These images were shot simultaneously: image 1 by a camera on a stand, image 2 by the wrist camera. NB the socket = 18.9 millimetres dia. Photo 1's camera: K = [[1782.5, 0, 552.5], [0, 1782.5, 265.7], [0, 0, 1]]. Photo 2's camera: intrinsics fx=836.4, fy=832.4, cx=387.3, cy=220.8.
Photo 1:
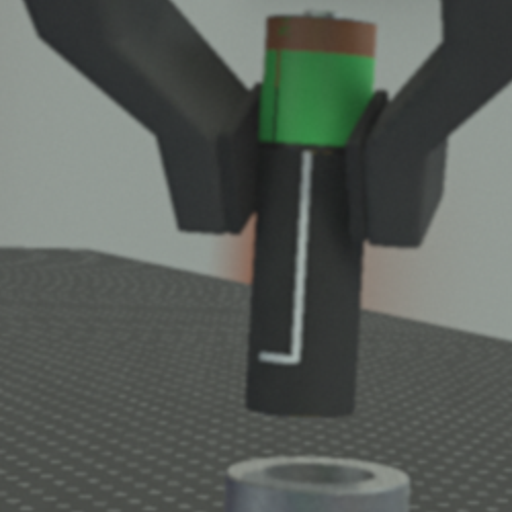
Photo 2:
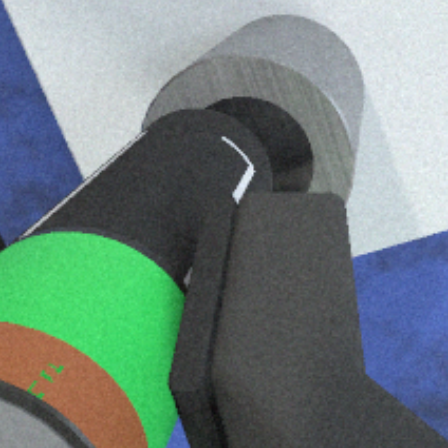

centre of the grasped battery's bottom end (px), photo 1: [299, 410]
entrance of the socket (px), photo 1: [318, 473]
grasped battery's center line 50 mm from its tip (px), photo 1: [316, 110]
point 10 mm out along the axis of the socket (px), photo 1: [322, 413]
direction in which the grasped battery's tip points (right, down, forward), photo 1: [-0.07, 1.00, 0.06]
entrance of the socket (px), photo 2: [246, 163]
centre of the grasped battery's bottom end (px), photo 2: [201, 177]
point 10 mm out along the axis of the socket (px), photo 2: [234, 184]
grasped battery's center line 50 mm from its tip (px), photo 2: [56, 376]
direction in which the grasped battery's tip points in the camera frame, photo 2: [0.00, -0.34, 0.94]
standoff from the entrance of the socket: 10 mm
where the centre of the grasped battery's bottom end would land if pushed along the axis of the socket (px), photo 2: [216, 156]
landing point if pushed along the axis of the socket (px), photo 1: [296, 470]
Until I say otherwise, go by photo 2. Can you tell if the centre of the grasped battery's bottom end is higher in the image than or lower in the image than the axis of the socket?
higher
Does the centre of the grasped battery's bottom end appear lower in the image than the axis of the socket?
no
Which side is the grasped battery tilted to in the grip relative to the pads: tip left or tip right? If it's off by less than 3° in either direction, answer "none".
none
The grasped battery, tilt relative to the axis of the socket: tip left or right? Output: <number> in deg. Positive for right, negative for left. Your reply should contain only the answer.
0
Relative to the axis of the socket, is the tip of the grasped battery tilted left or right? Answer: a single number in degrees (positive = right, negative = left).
0
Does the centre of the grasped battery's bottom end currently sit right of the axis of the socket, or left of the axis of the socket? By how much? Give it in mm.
left, 4 mm
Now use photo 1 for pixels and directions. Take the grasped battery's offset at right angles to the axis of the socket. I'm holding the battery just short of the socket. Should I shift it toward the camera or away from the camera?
I should shift it toward the camera.
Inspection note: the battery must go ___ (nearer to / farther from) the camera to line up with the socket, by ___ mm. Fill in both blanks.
Nearer to, 2 mm
